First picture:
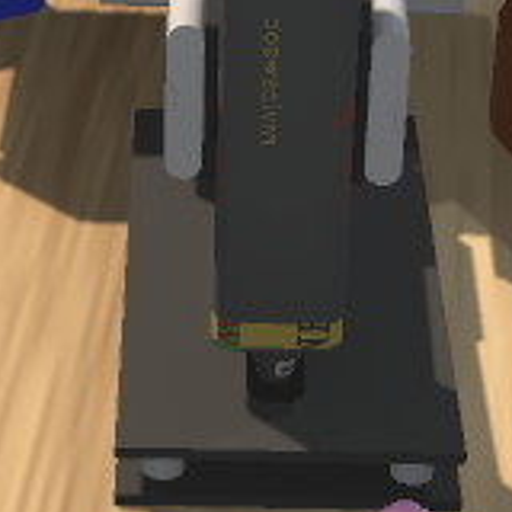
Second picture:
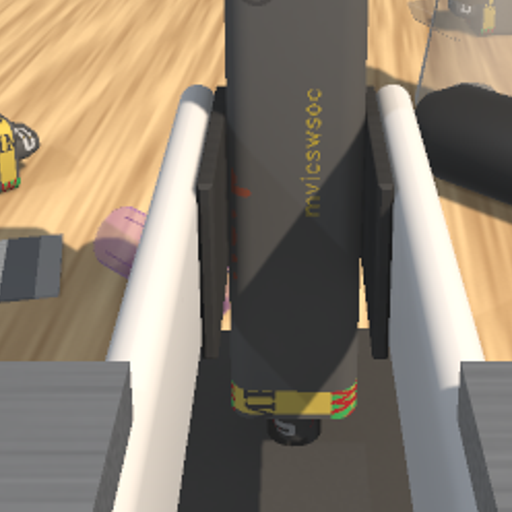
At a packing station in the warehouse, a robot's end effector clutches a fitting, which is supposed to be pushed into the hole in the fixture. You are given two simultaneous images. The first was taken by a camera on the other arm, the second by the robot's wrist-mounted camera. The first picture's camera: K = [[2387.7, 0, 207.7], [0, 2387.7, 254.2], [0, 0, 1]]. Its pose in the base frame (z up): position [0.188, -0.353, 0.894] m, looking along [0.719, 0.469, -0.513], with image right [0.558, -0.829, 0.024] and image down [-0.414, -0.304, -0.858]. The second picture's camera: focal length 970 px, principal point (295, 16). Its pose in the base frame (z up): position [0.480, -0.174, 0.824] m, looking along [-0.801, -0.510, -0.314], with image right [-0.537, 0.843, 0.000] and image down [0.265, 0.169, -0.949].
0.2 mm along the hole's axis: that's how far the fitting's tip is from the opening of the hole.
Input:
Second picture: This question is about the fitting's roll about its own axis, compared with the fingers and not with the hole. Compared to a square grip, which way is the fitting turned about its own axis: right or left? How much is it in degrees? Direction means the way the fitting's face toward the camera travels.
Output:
0°
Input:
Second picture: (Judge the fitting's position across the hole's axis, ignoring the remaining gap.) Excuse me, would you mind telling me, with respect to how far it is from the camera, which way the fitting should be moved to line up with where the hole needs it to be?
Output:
Farther from the camera
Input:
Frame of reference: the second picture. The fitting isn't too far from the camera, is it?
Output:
No, it isn't.
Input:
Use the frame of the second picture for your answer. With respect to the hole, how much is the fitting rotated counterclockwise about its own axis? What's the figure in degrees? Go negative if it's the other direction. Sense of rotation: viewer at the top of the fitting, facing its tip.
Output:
-1
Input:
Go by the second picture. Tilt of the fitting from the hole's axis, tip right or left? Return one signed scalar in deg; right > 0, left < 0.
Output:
0
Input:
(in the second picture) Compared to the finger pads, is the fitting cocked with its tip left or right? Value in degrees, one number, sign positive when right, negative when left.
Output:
0
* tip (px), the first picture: (275, 361)
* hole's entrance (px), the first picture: (275, 370)
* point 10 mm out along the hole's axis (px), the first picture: (278, 299)
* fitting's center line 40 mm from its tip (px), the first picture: (287, 61)
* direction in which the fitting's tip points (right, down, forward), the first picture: [-0.02, 0.86, 0.51]
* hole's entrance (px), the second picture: (293, 407)
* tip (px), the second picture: (293, 414)
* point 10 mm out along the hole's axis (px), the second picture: (293, 342)
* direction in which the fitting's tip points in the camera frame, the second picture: [-0.01, 0.95, 0.32]
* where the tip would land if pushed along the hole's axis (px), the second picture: (293, 415)
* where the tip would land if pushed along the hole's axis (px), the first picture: (275, 362)
